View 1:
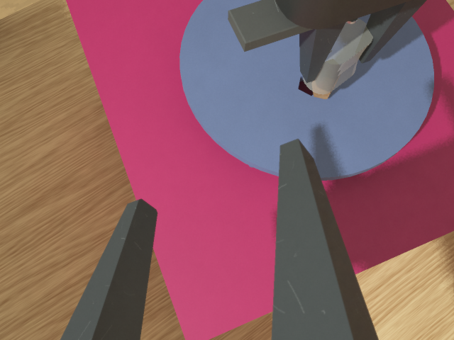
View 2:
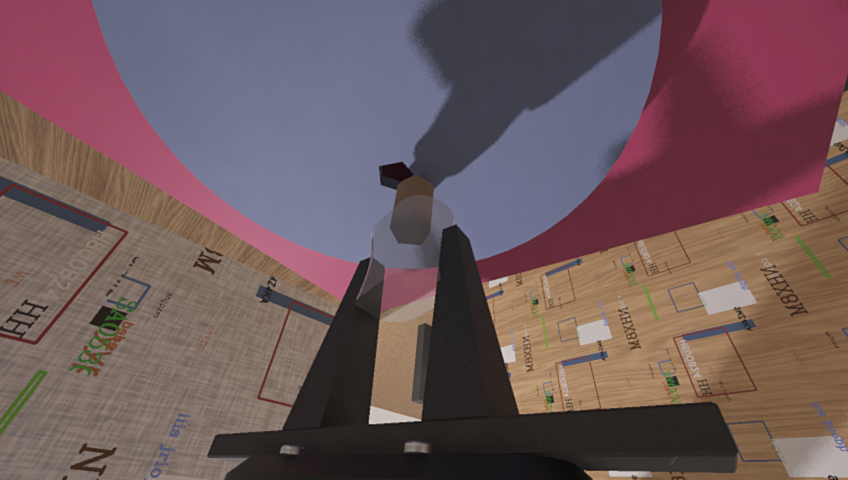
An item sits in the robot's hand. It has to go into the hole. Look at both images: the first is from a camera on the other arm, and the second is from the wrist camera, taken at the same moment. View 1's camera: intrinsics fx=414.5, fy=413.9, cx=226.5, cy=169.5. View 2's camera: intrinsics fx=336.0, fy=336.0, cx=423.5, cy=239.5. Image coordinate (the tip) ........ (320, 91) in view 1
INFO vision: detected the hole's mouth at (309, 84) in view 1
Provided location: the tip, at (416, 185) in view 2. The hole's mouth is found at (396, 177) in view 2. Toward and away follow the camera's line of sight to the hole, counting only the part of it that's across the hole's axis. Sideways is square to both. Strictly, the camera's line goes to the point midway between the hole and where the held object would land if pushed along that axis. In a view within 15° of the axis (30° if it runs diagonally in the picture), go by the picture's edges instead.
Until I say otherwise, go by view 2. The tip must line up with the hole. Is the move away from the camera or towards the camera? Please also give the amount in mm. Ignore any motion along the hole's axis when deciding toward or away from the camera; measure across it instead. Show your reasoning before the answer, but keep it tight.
View 2: tip at (416, 185), hole at (396, 177)
View 1: tip at (320, 91), hole at (309, 84)
Let g be the gap along the axis, d the offset away from view 2's camera, and s the offset to the right in view 2
s ≈ 7.8 mm
In view 2 it looks 1.7 mm out along the axis: 0.66 g + 0.75 d - 0.04 s = 1.7
In view 1 it looks -1.5 mm out along the axis: 0.56 g - 0.83 d + 0.01 s = -1.5
Solving: g = 0.5 mm, d = 2.2 mm
Answer: towards, 2.2 mm
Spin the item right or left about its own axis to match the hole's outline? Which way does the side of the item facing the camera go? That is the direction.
right
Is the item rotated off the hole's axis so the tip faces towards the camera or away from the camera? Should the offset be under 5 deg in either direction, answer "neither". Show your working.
If it were straight, the item would be seen about 42° from end-on
It's seen about 42° from end-on
Its rear end leans 42 - 42 = 0°
Answer: neither
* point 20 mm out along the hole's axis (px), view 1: (317, 65)
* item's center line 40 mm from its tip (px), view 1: (339, 50)
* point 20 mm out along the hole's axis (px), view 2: (388, 216)
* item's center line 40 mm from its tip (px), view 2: (404, 275)
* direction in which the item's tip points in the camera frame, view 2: [0.08, -0.78, 0.63]
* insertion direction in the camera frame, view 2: [0.07, -0.78, 0.63]
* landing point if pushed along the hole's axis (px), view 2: (416, 185)
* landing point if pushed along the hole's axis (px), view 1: (320, 92)
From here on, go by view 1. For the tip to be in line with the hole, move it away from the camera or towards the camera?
away
